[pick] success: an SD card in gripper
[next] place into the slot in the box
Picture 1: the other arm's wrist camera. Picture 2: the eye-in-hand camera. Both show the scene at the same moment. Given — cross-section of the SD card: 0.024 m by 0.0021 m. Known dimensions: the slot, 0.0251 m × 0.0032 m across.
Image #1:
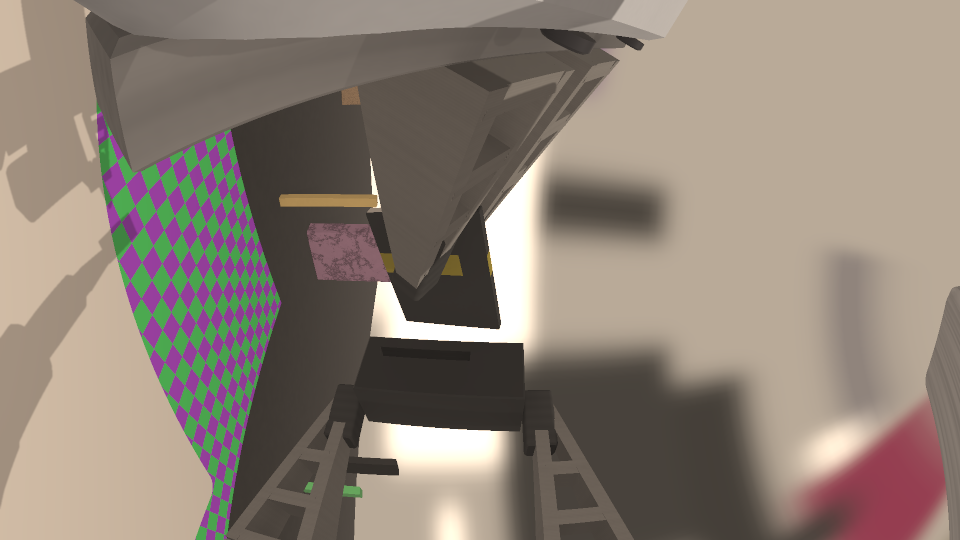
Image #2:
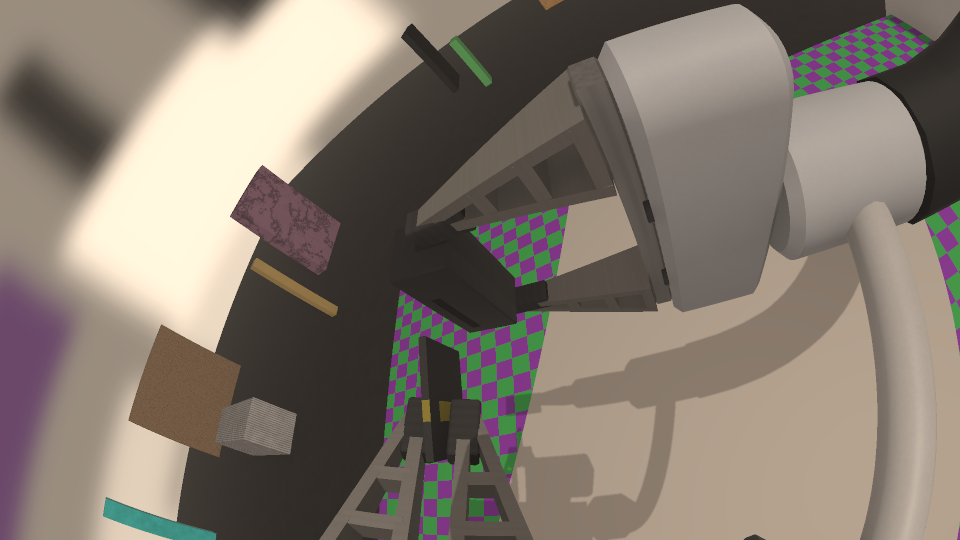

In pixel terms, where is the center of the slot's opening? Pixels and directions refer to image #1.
(423,353)
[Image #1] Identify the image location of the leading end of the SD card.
(452,322)
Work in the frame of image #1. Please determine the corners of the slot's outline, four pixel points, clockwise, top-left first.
(380,346), (470,351), (469,360), (377,355)
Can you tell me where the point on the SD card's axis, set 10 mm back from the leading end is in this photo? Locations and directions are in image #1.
(443,292)
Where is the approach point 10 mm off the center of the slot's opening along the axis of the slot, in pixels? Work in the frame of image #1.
(419,328)
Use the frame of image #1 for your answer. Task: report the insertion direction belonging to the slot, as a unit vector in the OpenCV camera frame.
[0.01, 0.78, 0.62]
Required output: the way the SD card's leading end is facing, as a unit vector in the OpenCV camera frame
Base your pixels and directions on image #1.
[0.15, 0.77, 0.63]
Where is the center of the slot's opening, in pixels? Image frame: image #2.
(457,314)
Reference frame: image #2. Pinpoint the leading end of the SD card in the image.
(440,344)
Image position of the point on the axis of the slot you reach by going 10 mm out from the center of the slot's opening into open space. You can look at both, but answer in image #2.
(457,344)
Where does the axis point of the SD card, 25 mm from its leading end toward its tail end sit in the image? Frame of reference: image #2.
(446,433)
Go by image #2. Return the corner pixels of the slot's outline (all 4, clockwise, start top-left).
(430,300), (439,298), (481,326), (473,327)
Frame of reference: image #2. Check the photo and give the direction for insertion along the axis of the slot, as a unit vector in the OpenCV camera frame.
[0.00, -0.87, 0.50]
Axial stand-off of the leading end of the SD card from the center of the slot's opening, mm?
12.5 mm
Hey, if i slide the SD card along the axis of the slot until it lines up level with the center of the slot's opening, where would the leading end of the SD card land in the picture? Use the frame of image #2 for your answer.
(442,304)
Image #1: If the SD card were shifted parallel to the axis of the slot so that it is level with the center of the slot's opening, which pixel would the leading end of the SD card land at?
(455,354)
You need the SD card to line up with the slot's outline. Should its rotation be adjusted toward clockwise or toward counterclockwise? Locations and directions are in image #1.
It should be adjusted toward counterclockwise.
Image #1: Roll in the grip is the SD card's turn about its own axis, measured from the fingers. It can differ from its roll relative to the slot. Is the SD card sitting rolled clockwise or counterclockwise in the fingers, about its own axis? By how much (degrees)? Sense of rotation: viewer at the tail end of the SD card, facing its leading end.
counterclockwise, 16°
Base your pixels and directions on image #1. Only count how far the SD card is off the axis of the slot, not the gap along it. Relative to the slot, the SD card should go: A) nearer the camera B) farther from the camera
B
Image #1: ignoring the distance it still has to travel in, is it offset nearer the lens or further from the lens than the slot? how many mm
nearer the lens, 1.8 mm
